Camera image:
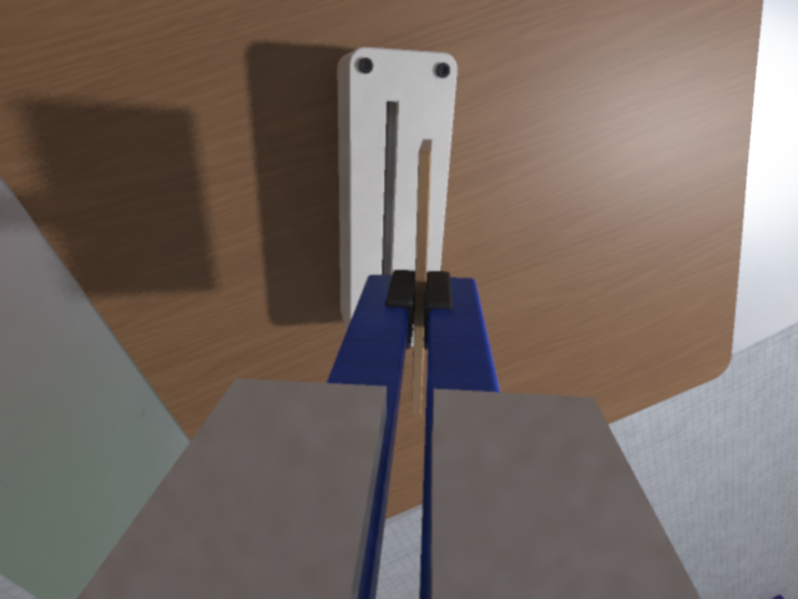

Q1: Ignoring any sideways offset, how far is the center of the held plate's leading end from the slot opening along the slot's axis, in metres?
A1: 0.0351 m
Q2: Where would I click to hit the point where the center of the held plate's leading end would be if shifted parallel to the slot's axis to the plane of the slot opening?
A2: [397, 225]
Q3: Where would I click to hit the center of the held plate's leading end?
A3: [423, 254]
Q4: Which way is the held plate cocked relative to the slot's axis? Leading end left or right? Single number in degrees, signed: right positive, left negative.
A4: 18
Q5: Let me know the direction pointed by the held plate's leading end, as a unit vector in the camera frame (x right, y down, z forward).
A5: [0.08, -0.40, 0.91]
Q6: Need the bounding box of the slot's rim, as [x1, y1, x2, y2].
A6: [381, 101, 397, 289]
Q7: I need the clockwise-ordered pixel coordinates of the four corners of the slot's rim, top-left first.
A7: [386, 101], [397, 101], [390, 289], [381, 289]
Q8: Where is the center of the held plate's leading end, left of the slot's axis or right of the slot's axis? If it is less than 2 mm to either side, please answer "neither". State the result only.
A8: Right
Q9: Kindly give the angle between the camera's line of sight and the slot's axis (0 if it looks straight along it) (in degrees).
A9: 18 degrees
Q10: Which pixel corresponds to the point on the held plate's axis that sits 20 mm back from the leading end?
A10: [421, 276]
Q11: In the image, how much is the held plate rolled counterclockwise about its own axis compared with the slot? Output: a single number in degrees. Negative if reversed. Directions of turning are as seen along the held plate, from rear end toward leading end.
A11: 2
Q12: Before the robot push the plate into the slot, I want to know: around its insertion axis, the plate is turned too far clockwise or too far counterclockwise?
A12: Too far counterclockwise
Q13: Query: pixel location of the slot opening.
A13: [388, 203]
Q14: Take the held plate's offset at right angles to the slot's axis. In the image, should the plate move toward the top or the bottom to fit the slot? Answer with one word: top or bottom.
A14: top
